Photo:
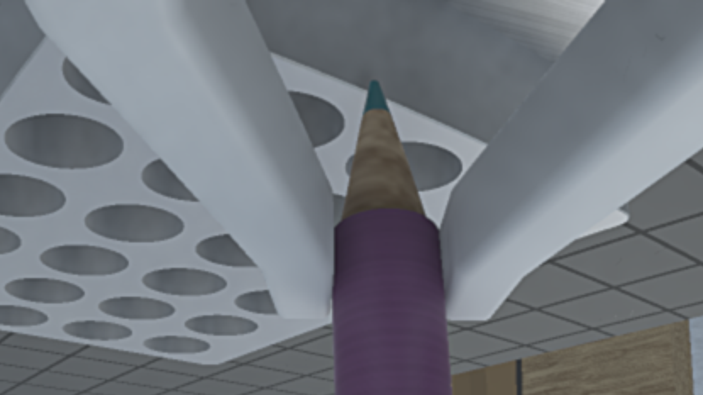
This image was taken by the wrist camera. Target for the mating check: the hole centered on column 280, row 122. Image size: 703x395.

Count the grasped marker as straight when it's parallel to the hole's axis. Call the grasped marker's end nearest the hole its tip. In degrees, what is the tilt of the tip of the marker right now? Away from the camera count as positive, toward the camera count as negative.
+8°
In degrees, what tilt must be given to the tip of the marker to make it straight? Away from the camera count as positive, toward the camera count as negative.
-8°
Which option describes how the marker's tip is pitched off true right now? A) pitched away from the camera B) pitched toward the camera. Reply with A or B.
A
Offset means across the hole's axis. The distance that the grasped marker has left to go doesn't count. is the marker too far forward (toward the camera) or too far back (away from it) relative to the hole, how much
too far forward, 18.6 mm
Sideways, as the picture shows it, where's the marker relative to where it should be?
Too far right
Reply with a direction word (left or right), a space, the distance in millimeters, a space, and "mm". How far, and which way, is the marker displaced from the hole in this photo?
right 17.8 mm
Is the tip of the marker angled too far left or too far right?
Too far left
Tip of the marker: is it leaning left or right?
Left.
